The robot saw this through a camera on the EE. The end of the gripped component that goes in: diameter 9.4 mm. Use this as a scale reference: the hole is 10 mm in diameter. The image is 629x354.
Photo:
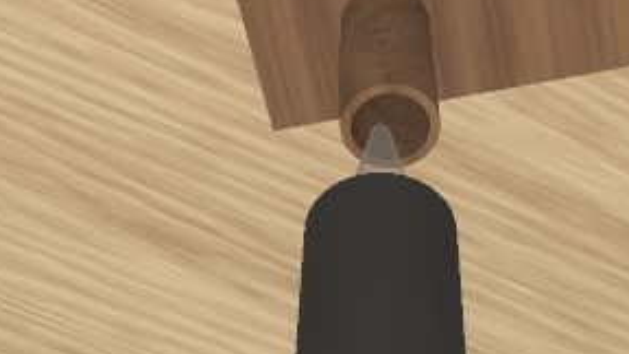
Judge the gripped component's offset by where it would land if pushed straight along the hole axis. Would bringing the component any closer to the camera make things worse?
Yes
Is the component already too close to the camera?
Yes
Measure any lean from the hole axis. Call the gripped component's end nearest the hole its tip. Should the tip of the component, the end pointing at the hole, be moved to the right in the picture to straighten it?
No
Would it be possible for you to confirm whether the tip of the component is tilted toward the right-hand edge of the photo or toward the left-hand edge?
It is tilted toward the right-hand edge.
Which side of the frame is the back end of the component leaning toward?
Left
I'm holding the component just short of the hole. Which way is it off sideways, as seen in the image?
Left.
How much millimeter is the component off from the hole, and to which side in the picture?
1.2 mm to the left
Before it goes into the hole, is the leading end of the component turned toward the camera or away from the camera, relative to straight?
toward
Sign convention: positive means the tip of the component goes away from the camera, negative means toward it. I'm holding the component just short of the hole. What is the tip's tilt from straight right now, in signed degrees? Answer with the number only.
-2
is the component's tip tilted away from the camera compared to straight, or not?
no
